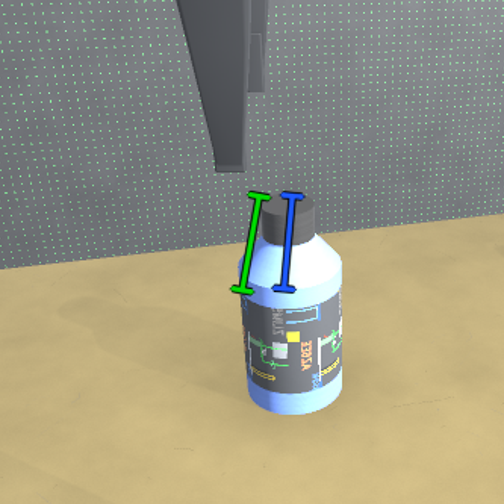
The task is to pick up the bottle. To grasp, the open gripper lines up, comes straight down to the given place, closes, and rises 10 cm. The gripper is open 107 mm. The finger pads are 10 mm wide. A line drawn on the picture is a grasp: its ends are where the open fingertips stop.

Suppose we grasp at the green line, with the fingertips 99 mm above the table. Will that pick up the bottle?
No
